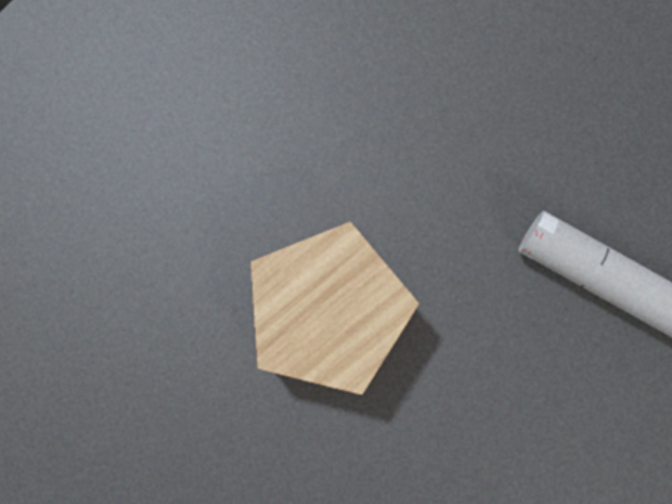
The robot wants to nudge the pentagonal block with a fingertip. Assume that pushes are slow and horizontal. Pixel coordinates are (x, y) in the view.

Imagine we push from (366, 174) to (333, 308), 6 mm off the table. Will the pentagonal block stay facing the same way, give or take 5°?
Yes
